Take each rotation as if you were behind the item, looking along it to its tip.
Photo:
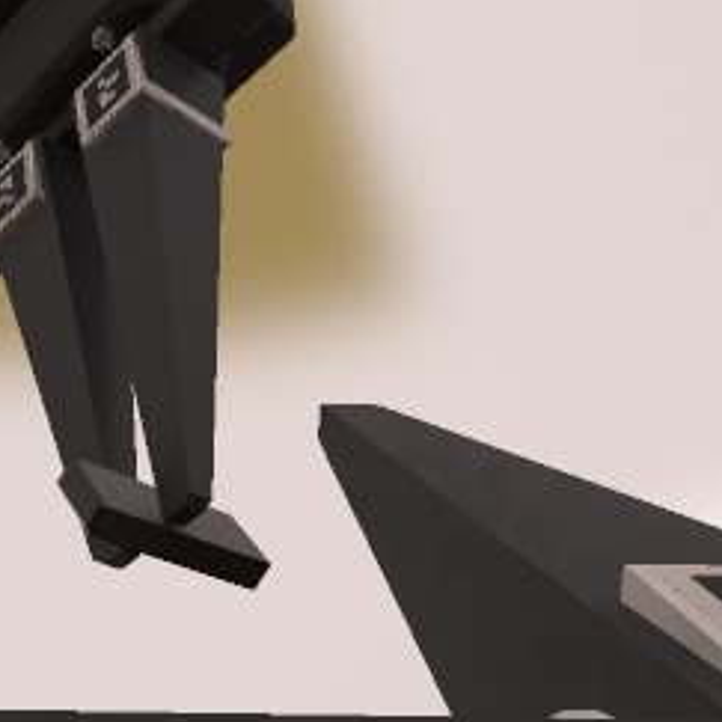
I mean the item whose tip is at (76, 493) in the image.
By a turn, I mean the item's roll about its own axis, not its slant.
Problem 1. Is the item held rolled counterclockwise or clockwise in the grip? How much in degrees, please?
Clockwise, 27°
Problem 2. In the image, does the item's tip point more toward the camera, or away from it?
Toward
